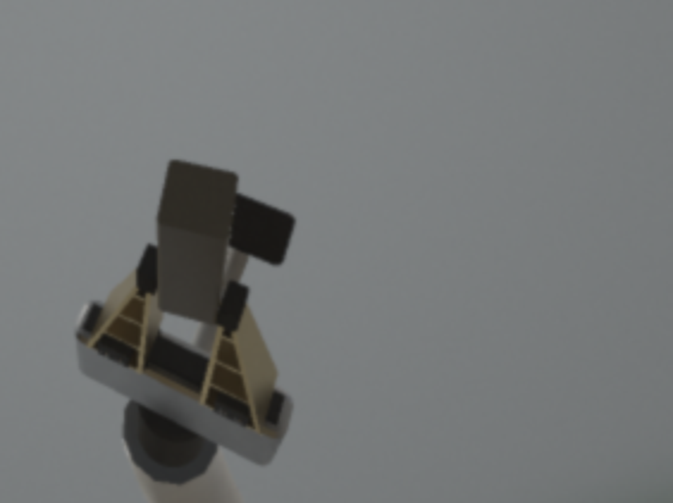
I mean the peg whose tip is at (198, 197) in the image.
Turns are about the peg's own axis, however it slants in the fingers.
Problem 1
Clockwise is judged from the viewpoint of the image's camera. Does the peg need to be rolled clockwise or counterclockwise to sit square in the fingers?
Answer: Clockwise
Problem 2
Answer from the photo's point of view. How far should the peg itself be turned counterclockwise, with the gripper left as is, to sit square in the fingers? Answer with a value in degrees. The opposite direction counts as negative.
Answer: -10
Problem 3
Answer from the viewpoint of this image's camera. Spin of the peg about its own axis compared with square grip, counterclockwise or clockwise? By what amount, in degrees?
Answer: 10 degrees counterclockwise
